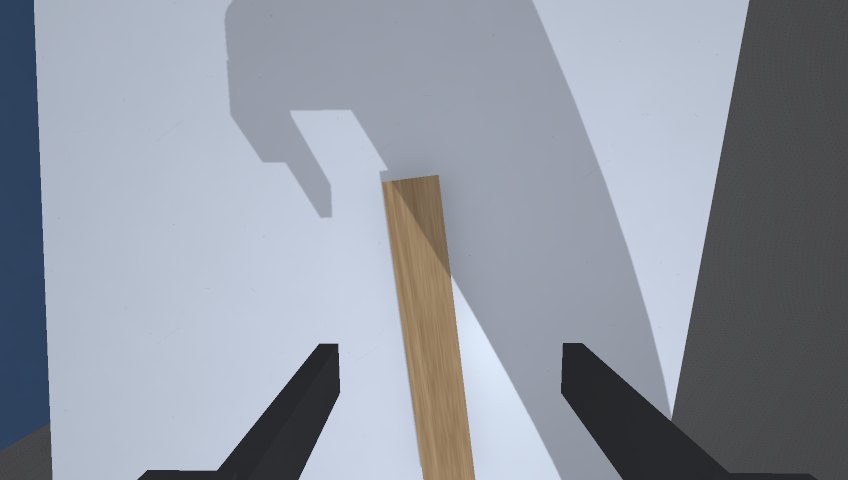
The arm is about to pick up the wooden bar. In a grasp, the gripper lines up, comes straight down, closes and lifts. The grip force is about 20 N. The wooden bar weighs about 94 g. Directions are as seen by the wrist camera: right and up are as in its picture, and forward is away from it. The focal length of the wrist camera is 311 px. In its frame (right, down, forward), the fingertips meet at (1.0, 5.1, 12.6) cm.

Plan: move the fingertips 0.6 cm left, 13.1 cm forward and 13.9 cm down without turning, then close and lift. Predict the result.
It's held firmly, and lifts cleanly.

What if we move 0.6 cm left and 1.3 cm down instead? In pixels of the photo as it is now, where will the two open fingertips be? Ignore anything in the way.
(326, 398) and (545, 398)

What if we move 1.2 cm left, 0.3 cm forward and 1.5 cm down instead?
(312, 399) and (527, 399)

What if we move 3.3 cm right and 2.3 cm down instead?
(420, 422) and (641, 422)

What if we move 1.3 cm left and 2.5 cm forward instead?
(327, 345) and (510, 344)

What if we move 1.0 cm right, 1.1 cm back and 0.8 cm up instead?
(359, 355) and (600, 355)

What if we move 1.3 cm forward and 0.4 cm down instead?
(347, 364) and (547, 364)

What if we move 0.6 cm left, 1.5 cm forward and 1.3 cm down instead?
(336, 380) and (532, 380)

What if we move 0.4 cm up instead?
(340, 355) and (560, 355)
